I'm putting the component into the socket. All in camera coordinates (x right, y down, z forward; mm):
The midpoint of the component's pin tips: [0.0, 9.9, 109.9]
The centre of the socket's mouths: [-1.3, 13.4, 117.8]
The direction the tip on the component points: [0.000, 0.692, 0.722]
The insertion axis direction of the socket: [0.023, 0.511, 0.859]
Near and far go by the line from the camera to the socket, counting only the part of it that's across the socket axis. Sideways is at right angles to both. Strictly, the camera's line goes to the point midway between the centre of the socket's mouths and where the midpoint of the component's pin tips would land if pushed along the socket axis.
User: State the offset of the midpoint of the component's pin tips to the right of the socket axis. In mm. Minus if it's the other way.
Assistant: 1

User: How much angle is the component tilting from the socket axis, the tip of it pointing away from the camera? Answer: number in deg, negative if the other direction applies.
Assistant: -13

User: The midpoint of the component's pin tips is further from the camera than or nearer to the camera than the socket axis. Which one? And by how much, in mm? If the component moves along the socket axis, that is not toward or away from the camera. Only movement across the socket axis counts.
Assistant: Nearer, 1 mm

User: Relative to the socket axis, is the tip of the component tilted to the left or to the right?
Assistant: Left
